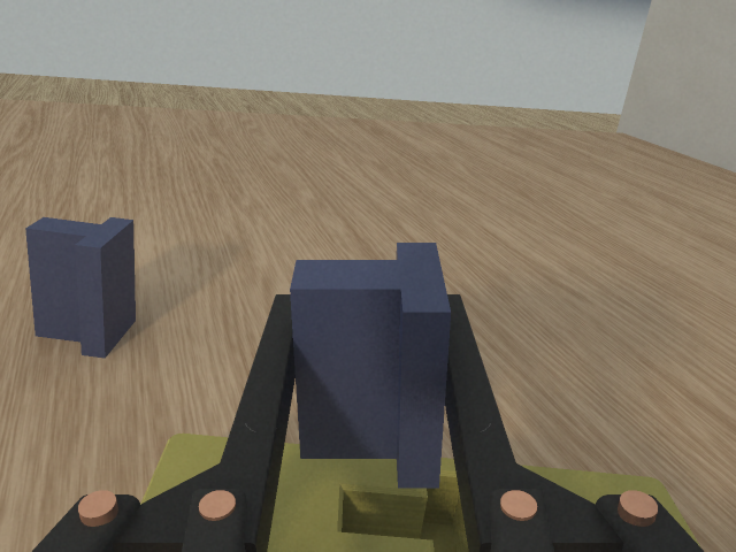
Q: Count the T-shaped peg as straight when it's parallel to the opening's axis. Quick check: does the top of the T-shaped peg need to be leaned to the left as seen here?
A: No.

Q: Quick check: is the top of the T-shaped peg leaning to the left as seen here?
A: Yes.

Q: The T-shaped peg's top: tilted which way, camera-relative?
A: Toward the camera.

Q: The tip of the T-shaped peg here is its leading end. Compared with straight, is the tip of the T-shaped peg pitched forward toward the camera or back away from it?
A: The tip is pitched back away from the camera.

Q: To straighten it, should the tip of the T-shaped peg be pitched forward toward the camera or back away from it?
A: The tip should be pitched forward toward the camera.

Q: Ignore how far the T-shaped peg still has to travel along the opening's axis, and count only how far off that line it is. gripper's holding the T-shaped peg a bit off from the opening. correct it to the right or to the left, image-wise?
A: to the right
